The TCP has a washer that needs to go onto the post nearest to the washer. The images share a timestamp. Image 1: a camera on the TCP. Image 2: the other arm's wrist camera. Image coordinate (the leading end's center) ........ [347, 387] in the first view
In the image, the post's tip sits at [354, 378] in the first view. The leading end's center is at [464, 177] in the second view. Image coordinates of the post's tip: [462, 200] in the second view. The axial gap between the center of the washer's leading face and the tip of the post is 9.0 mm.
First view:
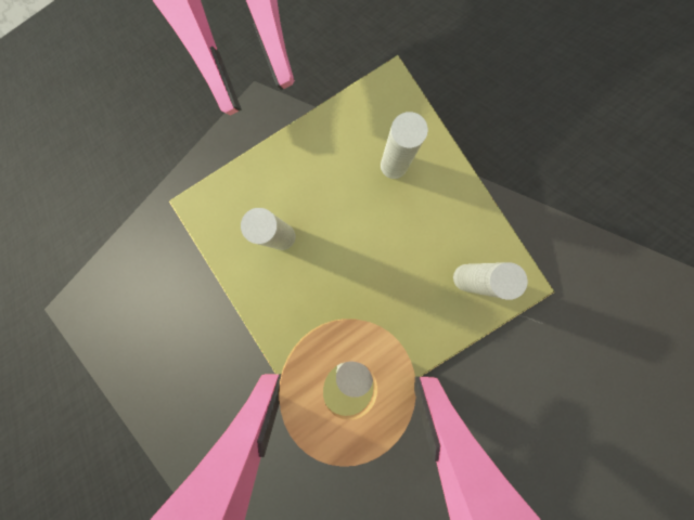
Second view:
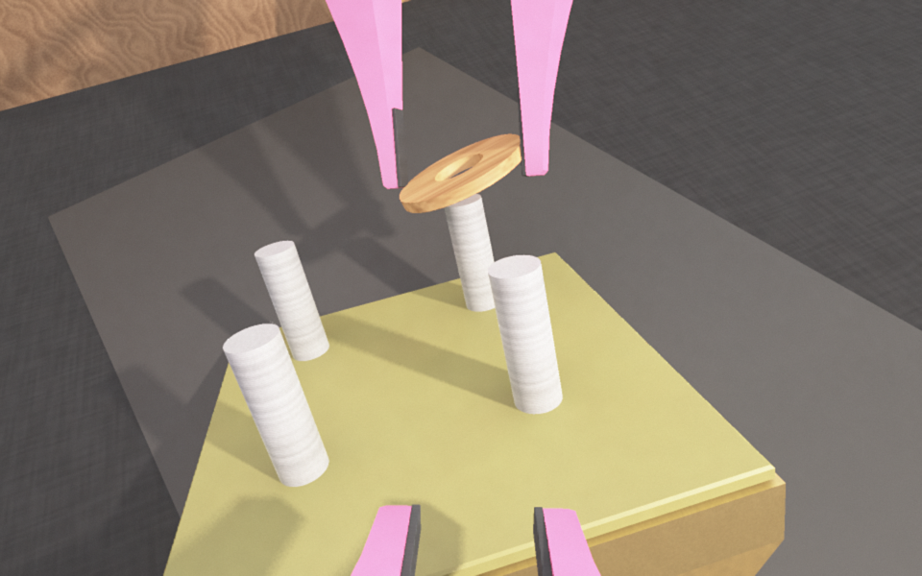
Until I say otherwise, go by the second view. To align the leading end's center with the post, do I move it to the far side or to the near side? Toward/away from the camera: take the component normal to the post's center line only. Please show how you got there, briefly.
The second view: leading end at [464, 177], post at [462, 200]
The first view: leading end at [347, 387], post at [354, 378]
Let g be the gap along the axis, d the offset away from the second view's camera, and s the offset to the right in the second view
s ≈ 2.6 mm
In the second view it looks 8.4 mm out along the axis: 0.96 g + 0.29 d = 8.4
In the first view it looks 3.1 mm out along the axis: 0.32 g + 0.88 d + 0.35 s = 3.1
Solving: g = 9.0 mm, d = -0.8 mm
=> far side
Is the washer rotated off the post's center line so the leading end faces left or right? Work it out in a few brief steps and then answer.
Leading end at [464, 177]
10 mm back along its center line: [452, 155]
If it were straight, that would be at [458, 153]
The difference has a component of 6.3 px left
At about 2.57 px/mm, that's 6.3 / 2.57 = 2.5 mm
Its back end leans asin(2.5 / 10) = 14° that way, so its leading end points right
=> right
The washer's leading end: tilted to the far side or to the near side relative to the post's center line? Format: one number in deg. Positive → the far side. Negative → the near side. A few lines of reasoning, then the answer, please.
If it were straight, the washer would be seen about 75° from end-on
It's seen about 75° from end-on
Its back end leans 75 - 75 = 0°
=> 0
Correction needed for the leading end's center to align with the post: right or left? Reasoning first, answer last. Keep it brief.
Leading end at [464, 177], post at [462, 200]
Gap along the axis ≈ 9.0 mm
Pushed straight on, it lands at [468, 199]
Its miss has a component of 6.4 px right
Scale that way ≈ 2.49 px/mm
Offset = 6.4 / 2.49 = 2.6 mm
=> left
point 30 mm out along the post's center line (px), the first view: [355, 410]
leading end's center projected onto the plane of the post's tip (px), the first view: [348, 379]
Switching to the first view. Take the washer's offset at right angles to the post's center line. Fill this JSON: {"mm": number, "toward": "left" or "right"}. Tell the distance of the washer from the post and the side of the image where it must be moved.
{"mm": 2.7, "toward": "right"}
